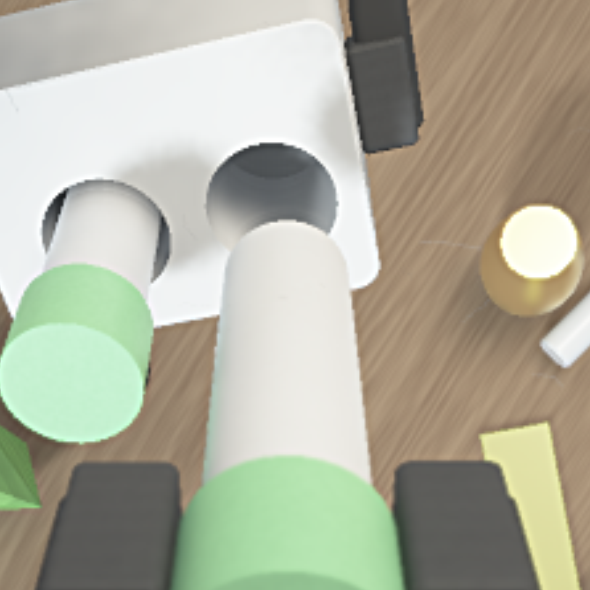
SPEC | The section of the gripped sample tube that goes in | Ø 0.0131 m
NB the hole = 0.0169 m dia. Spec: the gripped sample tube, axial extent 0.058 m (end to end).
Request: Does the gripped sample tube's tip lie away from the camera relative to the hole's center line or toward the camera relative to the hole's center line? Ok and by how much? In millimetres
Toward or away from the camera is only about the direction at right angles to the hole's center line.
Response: 5.7 mm toward
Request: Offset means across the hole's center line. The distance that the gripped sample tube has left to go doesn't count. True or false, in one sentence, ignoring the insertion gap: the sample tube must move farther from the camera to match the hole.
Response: True, it must move farther from the camera.
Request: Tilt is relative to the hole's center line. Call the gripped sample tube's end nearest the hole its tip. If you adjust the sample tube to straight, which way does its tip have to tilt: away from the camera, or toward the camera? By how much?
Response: Toward the camera, 5.4 degrees
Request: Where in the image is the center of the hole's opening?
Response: [271, 206]
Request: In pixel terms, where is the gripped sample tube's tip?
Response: [286, 276]
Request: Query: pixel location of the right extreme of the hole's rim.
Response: [338, 206]
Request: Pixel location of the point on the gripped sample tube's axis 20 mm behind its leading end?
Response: [286, 370]
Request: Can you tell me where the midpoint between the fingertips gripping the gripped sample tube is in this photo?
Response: [286, 499]
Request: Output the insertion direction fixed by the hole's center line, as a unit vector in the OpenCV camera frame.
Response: [0.01, -0.66, 0.75]
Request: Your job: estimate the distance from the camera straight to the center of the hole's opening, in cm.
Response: 14.7 cm
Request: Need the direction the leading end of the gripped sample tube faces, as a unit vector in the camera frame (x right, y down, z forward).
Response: [0.01, -0.59, 0.81]
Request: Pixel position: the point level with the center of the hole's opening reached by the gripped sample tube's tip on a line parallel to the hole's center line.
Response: [285, 163]
